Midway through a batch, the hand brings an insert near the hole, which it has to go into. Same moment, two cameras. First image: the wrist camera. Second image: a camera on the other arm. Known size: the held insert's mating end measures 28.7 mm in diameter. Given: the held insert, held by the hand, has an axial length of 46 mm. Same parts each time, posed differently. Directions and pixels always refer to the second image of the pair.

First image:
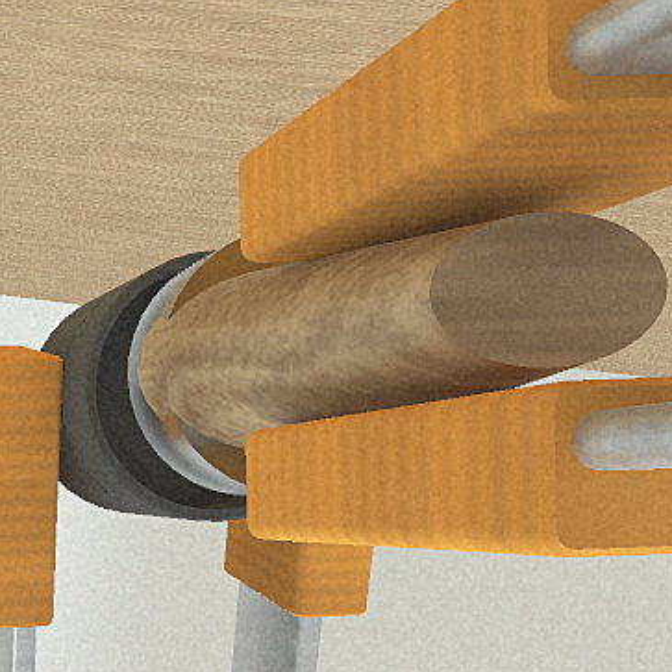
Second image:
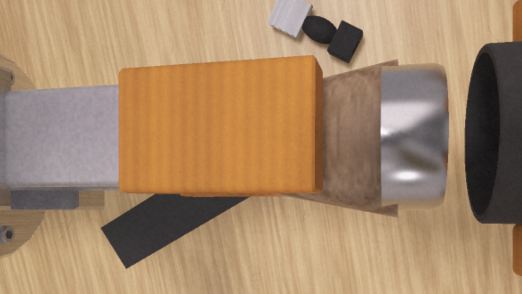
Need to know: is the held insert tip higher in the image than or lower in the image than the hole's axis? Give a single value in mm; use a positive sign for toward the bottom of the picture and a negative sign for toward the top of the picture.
0.2
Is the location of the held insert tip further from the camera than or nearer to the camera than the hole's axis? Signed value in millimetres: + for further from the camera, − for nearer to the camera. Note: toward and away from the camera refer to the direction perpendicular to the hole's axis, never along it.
0.8
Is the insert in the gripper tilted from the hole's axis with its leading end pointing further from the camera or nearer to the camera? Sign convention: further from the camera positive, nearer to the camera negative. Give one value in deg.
-2

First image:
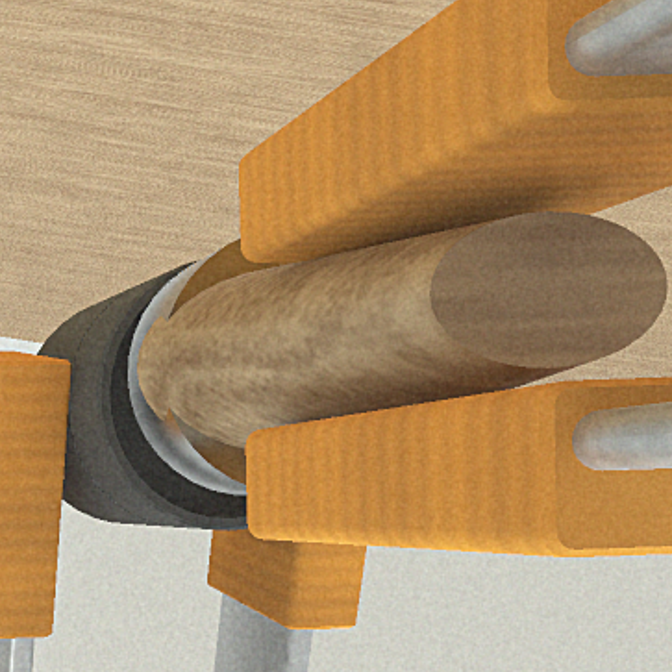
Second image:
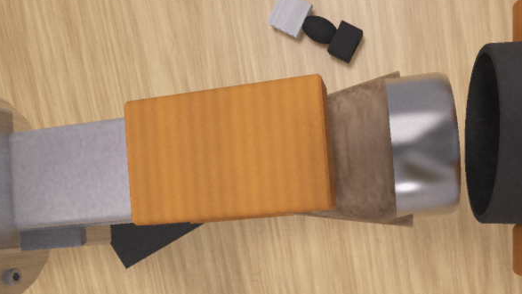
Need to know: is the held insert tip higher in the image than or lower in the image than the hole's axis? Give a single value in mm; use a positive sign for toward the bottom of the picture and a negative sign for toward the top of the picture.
1.6
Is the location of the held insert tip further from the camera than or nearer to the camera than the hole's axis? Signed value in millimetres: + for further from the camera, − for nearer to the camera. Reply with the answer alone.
1.6
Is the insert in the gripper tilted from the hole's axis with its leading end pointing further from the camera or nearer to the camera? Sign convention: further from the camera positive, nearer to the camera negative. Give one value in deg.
0

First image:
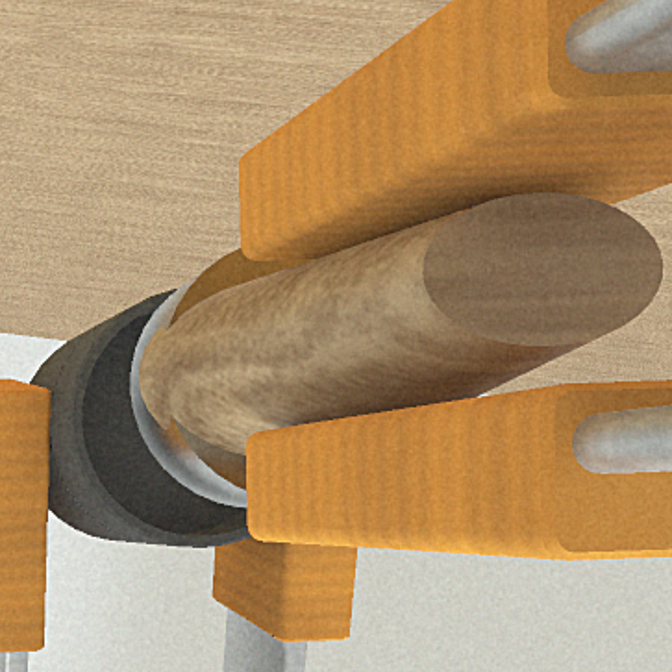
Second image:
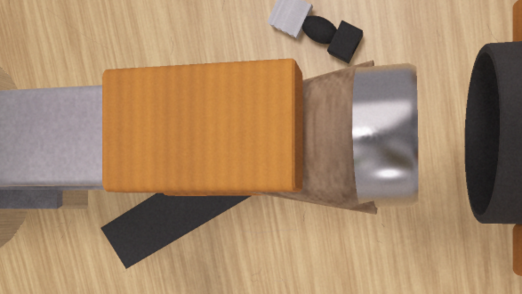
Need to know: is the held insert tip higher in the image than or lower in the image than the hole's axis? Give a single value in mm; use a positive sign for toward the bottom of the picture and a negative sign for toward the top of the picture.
-0.3
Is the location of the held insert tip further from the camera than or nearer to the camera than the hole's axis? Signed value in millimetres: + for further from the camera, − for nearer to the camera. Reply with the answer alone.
2.4
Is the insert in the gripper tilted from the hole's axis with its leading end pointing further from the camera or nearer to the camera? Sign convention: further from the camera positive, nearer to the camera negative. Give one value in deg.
-4

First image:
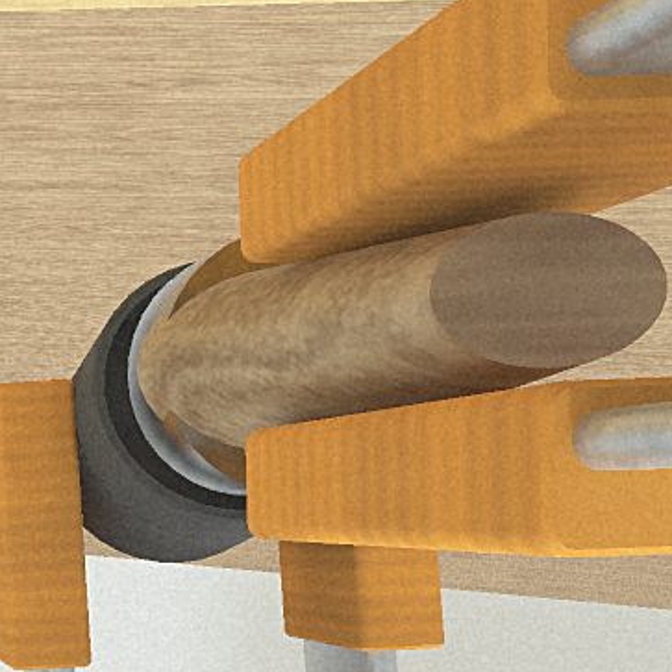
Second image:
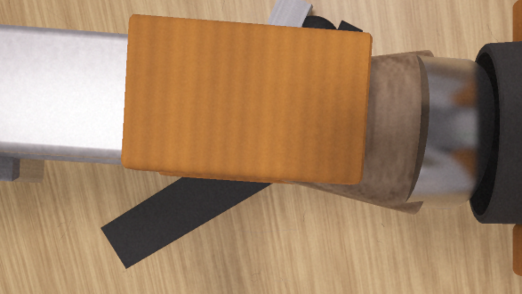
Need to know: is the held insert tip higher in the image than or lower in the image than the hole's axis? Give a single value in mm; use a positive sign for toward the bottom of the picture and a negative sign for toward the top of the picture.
0.0
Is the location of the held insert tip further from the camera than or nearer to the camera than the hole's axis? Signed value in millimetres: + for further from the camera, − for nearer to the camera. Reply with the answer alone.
0.2
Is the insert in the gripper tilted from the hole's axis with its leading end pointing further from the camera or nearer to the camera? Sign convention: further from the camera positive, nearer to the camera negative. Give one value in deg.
13

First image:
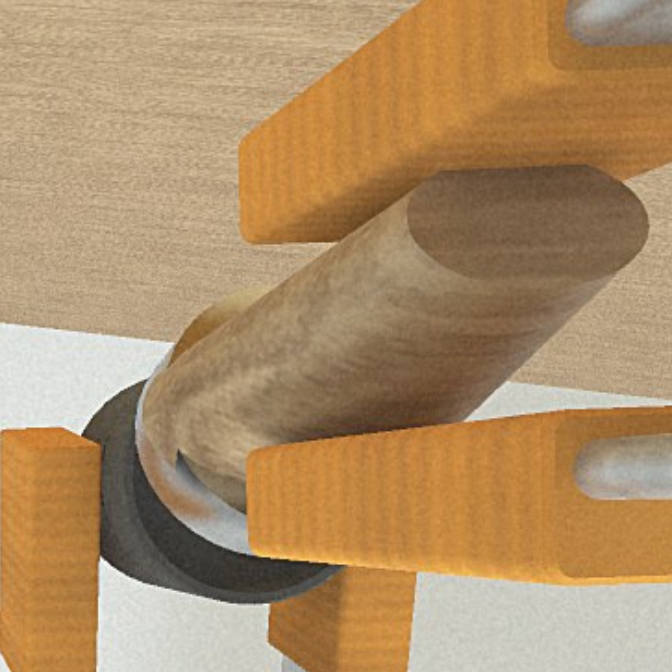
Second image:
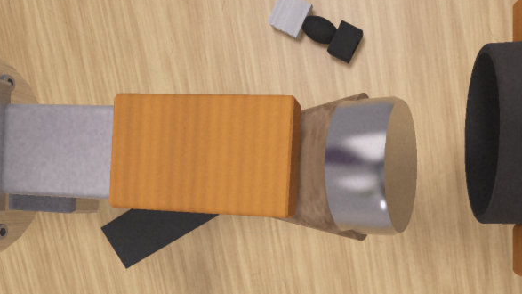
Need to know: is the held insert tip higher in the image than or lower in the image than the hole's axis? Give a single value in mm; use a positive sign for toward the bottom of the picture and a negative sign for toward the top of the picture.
5.8
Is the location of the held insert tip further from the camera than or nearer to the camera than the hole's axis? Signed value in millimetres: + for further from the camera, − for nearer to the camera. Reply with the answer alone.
3.2
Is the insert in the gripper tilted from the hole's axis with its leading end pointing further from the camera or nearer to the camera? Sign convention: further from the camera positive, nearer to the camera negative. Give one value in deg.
-17
